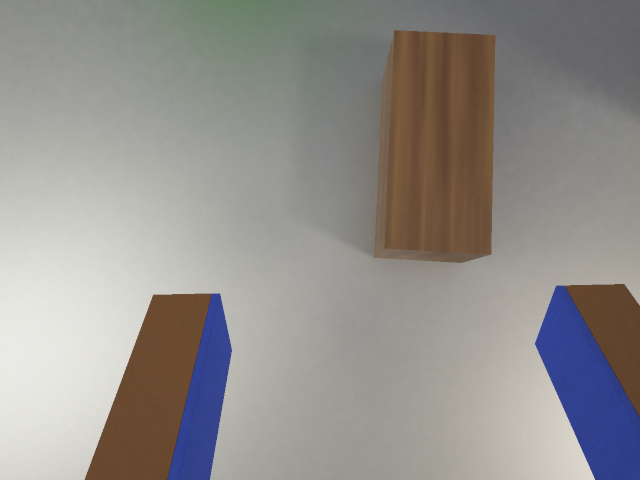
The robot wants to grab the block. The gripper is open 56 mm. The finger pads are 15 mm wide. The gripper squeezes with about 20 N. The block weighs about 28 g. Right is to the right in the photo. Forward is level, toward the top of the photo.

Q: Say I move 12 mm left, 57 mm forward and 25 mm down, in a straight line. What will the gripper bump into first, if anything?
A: Nothing

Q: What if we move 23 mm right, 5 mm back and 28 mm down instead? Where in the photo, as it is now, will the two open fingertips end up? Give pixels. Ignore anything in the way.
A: (349, 337) and (592, 332)

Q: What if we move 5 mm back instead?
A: (226, 348) and (545, 341)

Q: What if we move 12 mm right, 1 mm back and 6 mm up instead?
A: (294, 328) and (638, 321)

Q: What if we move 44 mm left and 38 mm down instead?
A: (83, 315) and (302, 310)

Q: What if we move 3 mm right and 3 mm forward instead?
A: (244, 304) and (560, 297)
